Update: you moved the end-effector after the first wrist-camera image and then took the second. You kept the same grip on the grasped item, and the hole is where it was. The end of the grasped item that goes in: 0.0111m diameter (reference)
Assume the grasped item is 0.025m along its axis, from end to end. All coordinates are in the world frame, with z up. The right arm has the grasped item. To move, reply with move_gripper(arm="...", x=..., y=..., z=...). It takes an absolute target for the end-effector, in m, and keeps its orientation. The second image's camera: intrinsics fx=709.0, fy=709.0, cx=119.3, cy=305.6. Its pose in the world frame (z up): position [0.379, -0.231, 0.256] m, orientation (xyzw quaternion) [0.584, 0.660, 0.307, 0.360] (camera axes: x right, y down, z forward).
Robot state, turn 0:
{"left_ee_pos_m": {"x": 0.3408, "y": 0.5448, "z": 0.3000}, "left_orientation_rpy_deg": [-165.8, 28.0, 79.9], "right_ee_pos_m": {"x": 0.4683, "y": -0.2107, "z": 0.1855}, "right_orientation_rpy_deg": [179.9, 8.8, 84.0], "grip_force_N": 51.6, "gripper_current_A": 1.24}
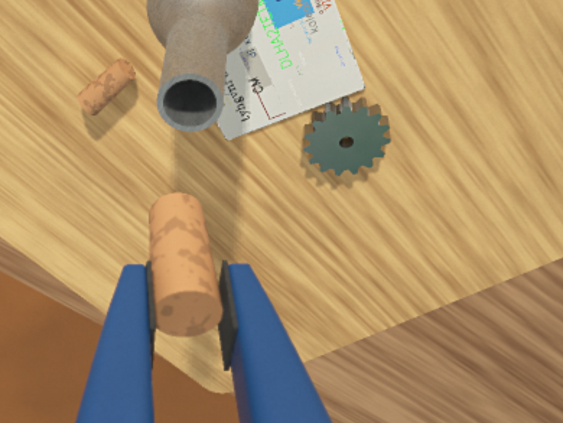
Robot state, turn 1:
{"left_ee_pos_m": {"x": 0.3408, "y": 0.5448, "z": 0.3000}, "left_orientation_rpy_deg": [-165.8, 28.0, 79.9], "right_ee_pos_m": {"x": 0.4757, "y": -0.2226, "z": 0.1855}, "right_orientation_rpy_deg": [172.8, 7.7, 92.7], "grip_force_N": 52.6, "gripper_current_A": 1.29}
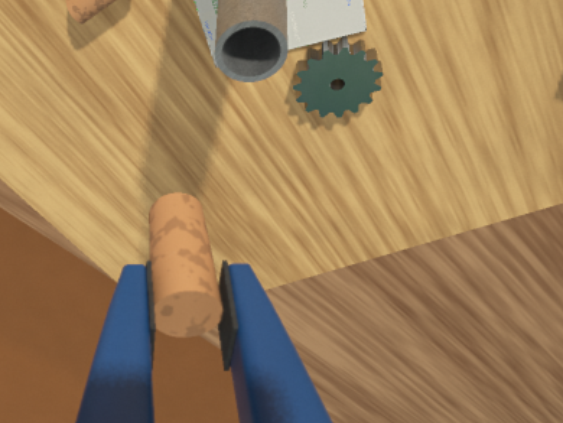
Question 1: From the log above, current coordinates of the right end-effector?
{"x": 0.4757, "y": -0.2226, "z": 0.1855}
